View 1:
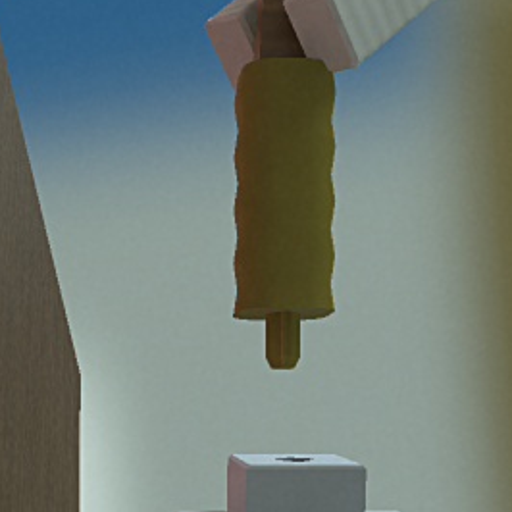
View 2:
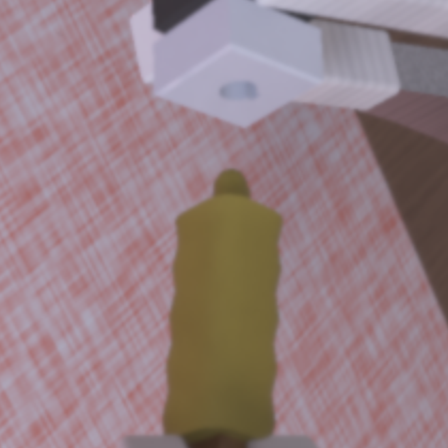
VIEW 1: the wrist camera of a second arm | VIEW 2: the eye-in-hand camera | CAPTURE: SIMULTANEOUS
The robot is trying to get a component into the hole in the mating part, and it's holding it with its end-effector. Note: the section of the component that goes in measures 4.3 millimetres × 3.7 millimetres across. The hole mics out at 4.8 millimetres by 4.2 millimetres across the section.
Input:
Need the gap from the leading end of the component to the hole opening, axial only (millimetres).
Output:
9.8 mm
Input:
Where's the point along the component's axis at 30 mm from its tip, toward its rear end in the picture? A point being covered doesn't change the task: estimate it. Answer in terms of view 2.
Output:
[217, 429]
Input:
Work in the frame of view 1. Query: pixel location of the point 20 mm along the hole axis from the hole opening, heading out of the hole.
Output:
[298, 272]
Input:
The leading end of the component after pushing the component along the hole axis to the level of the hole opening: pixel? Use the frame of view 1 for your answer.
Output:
[280, 459]
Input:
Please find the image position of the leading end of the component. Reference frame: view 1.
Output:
[282, 368]
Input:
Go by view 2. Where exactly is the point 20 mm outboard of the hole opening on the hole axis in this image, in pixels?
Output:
[246, 256]
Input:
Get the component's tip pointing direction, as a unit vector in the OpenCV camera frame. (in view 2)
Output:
[0.12, -0.93, 0.35]
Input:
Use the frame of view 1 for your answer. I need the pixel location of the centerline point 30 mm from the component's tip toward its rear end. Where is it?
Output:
[284, 89]
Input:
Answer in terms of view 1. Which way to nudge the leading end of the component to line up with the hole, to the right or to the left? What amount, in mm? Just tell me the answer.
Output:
Right, 1.4 mm
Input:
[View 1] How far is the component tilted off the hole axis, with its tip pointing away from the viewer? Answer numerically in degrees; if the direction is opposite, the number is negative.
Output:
-7
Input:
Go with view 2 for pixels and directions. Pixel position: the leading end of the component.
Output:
[231, 174]
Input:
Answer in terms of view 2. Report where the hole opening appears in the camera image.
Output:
[238, 90]
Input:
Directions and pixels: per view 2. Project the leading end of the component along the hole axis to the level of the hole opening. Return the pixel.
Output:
[227, 95]
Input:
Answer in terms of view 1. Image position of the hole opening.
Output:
[293, 459]
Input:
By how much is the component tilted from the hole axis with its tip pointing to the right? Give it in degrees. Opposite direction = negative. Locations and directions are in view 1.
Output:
1
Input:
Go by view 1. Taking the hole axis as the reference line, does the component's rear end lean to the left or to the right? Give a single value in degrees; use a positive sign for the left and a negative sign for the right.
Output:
1
